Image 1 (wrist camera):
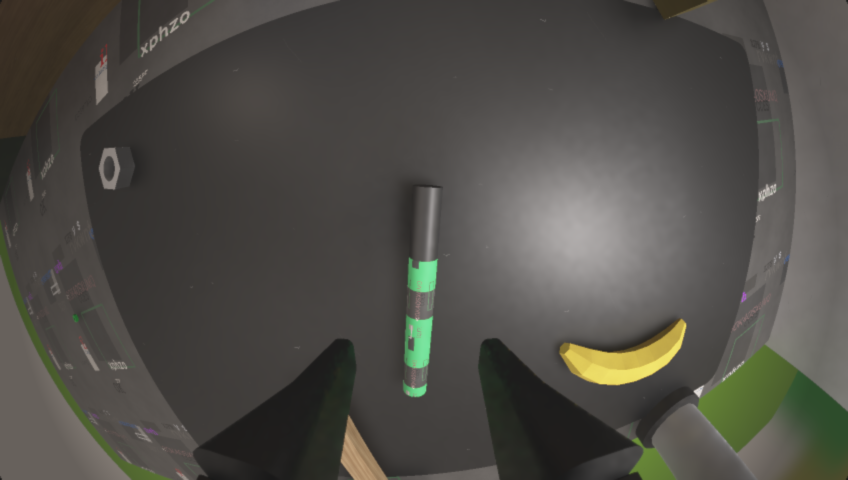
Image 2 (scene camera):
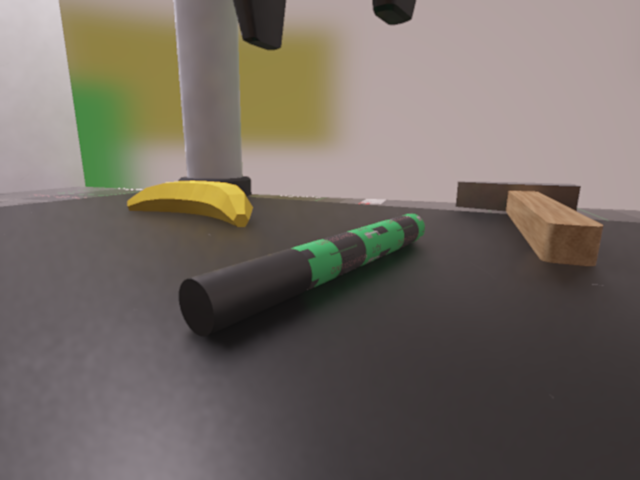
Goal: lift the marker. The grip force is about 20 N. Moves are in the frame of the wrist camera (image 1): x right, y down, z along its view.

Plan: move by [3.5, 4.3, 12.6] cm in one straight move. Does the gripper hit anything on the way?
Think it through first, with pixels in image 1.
Path of the gripper's tip: [417, 357] to [466, 346]
Height above the table: 8.6 cm to -2.3 cm
After 8.8 cm, a finger hits the marker at [417, 356].
Answer: Yes.
